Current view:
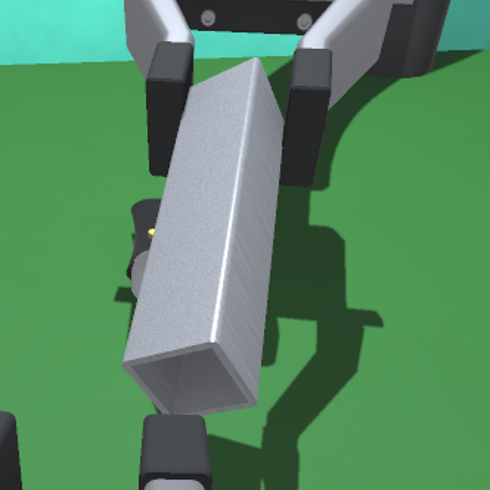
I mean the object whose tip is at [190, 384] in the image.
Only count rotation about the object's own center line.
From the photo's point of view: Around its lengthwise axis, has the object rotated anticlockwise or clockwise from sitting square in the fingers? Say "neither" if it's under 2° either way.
anticlockwise
